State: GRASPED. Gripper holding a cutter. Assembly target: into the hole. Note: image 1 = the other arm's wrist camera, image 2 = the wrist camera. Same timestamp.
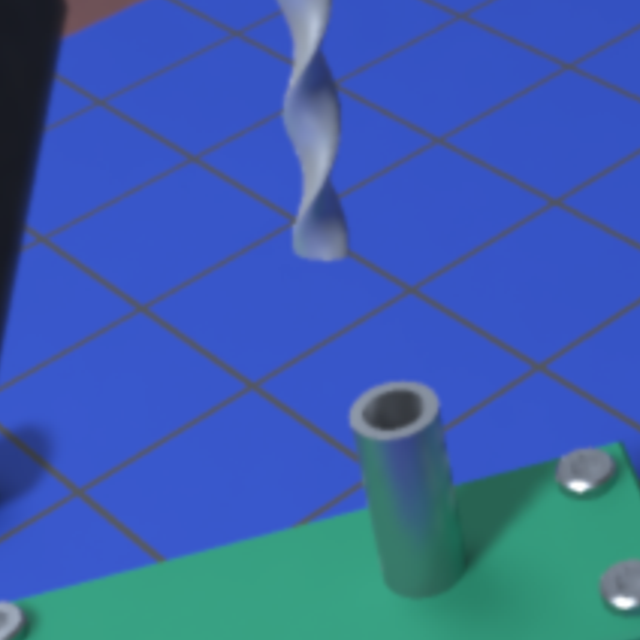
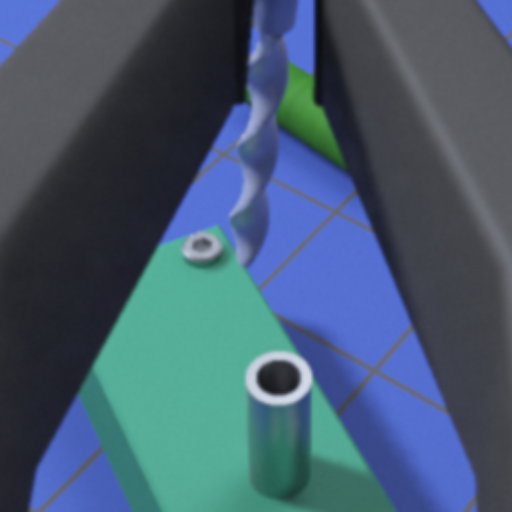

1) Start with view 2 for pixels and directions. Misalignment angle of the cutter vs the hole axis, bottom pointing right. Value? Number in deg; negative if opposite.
-5
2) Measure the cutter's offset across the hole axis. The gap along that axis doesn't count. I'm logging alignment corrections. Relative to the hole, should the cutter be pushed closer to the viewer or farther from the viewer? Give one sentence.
It should be pushed closer to the viewer.
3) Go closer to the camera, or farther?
Closer.
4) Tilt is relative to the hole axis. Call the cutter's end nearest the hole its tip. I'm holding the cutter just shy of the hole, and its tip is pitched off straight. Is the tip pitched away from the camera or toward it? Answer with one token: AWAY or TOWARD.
AWAY
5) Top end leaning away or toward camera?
toward
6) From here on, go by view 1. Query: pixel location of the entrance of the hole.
(394, 409)
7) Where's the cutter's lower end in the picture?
(321, 253)
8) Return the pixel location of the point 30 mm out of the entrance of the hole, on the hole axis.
(344, 159)
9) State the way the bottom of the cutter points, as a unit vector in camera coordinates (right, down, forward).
[0.00, 0.90, 0.43]
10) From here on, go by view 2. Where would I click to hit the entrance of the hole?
(278, 377)
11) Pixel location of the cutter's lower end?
(245, 251)
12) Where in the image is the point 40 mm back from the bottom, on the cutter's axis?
(271, 31)
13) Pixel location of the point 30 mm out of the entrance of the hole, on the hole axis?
(277, 222)
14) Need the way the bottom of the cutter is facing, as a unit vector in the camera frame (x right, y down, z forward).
[-0.11, 0.76, 0.64]
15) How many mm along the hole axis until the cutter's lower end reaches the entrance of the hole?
22 mm
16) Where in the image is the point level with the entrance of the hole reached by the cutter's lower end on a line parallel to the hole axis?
(248, 364)
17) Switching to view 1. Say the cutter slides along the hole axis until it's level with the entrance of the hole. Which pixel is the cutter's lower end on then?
(359, 436)
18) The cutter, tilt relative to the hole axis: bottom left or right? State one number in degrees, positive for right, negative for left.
-7
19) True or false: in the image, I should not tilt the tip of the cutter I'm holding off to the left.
True
